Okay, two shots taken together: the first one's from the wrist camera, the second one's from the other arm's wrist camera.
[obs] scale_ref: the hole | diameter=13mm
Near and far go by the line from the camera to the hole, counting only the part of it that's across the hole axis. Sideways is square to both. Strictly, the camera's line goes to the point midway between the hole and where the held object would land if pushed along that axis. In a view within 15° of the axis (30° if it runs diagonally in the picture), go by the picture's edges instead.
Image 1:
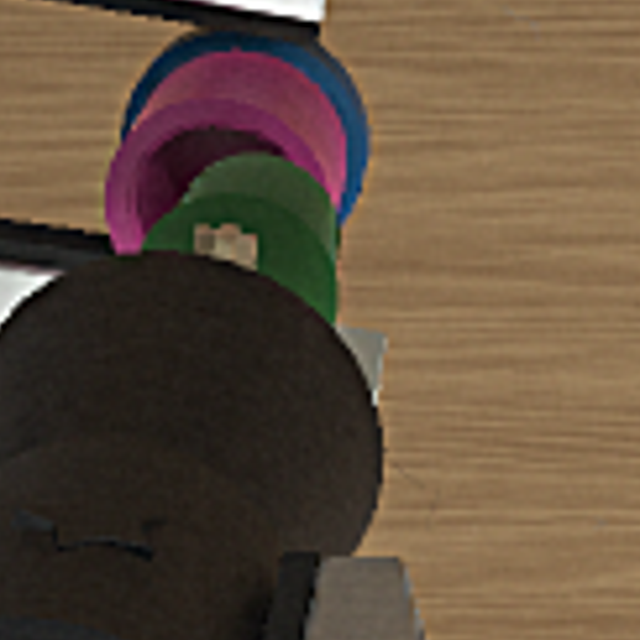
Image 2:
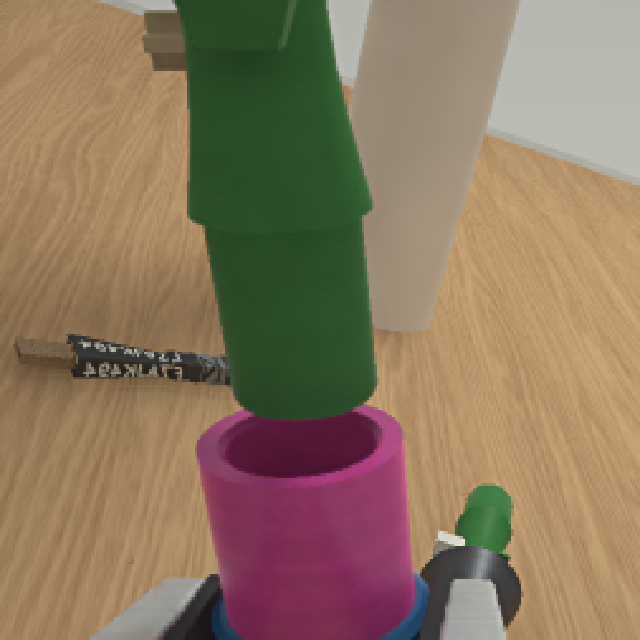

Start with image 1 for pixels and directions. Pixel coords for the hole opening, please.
(218, 209)
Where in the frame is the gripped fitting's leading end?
(259, 231)
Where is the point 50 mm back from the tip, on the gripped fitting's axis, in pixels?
(166, 472)
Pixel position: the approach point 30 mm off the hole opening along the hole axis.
(163, 335)
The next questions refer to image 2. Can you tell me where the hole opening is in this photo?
(301, 439)
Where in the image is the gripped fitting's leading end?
(306, 391)
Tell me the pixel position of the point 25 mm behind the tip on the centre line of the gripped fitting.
(264, 83)
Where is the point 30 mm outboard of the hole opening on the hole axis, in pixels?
(250, 59)
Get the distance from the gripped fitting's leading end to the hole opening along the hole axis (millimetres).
2.9 mm
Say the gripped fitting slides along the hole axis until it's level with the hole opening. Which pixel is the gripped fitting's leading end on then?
(310, 422)
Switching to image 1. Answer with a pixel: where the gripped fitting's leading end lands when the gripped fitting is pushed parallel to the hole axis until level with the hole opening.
(263, 220)
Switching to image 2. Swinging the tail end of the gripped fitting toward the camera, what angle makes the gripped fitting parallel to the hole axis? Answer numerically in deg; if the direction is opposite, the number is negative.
0
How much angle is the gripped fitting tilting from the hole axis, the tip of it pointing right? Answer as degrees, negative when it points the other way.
0
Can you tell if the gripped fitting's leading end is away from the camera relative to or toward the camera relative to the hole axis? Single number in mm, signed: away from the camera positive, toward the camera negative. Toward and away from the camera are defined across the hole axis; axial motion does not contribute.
3.4
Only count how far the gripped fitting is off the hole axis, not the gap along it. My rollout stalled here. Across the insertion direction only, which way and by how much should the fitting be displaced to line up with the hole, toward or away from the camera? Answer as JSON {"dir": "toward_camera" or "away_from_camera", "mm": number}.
{"dir": "toward_camera", "mm": 3.4}
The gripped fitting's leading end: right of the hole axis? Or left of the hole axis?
Right
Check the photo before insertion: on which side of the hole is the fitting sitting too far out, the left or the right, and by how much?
The right, 1.0 mm
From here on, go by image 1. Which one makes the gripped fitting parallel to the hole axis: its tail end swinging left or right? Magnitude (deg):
0°
